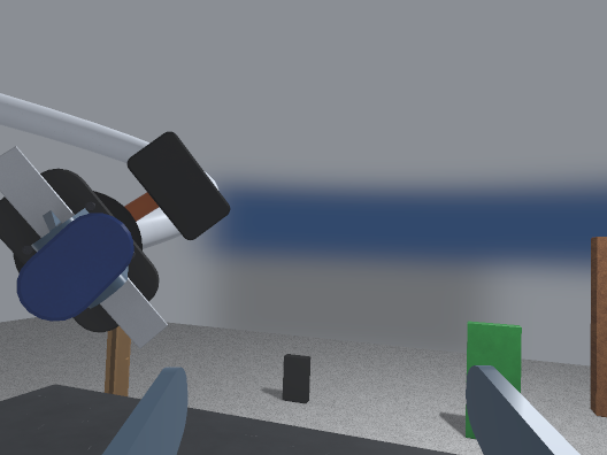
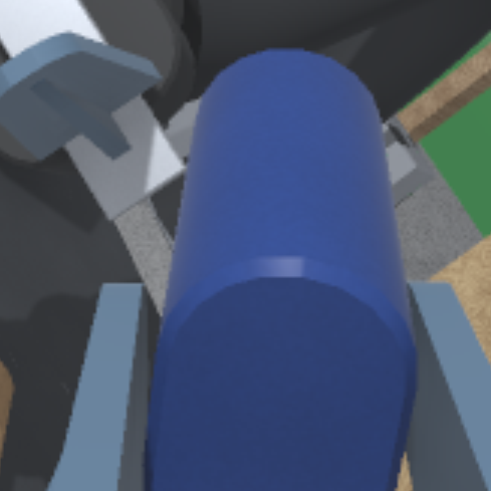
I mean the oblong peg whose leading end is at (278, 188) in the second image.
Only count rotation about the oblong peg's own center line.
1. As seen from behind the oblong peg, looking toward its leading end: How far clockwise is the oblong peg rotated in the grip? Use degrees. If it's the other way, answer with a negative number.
7

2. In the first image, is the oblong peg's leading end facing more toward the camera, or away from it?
Toward

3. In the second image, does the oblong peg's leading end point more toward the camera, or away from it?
Away

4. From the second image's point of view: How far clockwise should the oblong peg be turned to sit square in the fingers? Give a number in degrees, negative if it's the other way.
-7

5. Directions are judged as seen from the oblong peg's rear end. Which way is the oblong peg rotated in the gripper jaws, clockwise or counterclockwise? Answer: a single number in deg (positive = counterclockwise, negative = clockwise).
-7
